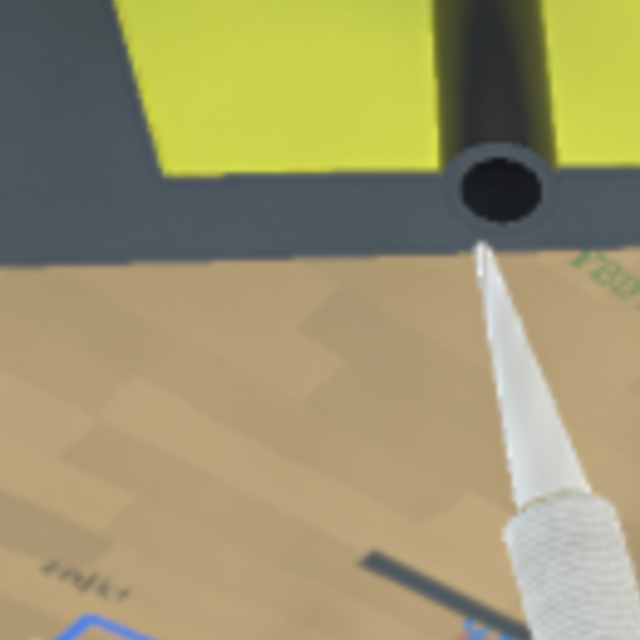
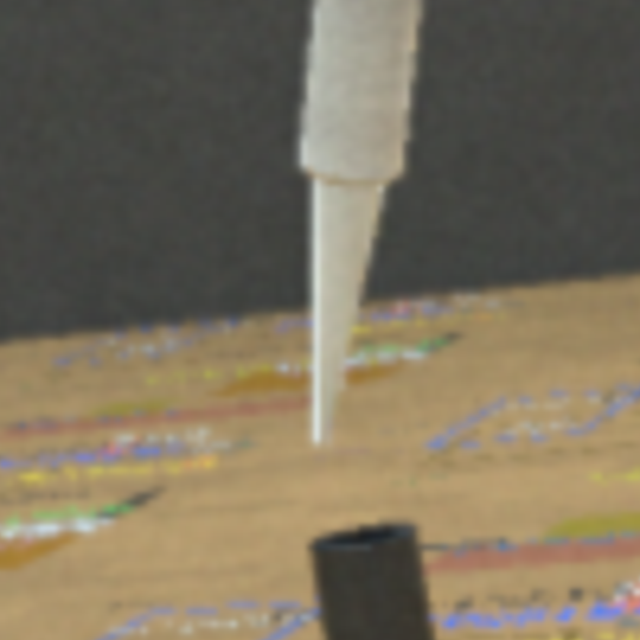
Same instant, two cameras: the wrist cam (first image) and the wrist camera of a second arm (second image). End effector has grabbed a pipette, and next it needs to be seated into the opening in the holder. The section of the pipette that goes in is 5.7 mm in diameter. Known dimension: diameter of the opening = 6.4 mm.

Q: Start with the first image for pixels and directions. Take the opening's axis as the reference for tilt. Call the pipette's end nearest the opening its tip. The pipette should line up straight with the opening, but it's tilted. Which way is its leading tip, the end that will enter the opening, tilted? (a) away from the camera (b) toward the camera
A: b
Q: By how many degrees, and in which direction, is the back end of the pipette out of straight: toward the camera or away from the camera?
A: 14°, away from the camera
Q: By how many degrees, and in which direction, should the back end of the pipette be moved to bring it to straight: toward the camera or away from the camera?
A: 14°, toward the camera
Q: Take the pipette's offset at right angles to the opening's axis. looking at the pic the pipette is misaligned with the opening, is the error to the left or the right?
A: to the left
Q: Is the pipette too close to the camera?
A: Yes.
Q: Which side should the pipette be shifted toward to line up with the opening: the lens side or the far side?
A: the far side
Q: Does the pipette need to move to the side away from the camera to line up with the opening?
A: Yes
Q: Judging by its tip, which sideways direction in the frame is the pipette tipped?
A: Left
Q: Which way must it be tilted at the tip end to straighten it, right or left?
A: right
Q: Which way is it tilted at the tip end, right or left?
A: left
